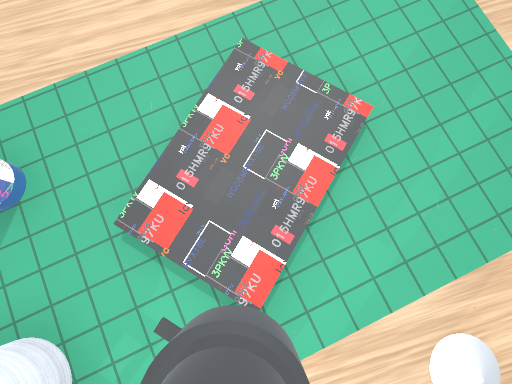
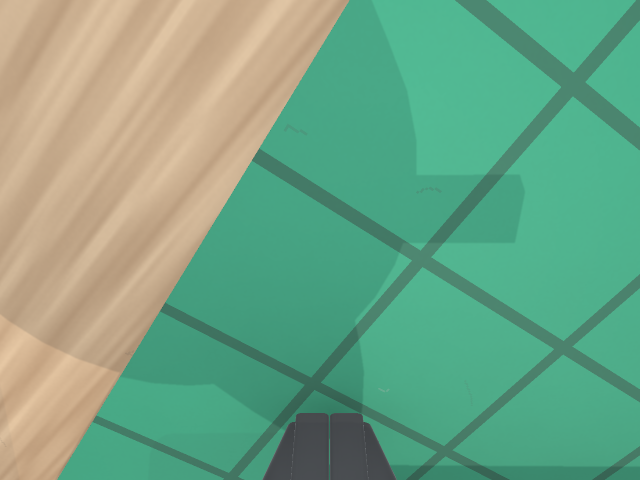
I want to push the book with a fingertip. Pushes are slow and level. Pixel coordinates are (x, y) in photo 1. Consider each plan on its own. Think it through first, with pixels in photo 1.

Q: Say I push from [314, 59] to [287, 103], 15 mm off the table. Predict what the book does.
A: Center of mass: [249, 166]
Looking along the push, its line passes 1 mm right of the center of mass.
That leaves almost no lever to turn it.
Answer: It slides along with almost no turn.

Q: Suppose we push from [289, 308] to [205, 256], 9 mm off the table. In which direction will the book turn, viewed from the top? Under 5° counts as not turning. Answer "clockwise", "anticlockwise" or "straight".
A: Center of mass: [249, 166]
Looking along the push, its line passes 92 mm left of the center of mass.
Pushing on the left turns it clockwise.
Answer: clockwise

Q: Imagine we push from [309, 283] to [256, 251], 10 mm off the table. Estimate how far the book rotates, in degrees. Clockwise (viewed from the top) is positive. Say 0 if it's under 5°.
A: Center of mass: [249, 166]
Looking along the push, its line passes 65 mm left of the center of mass.
Pushing on the left turns it clockwise.
Answer: 13
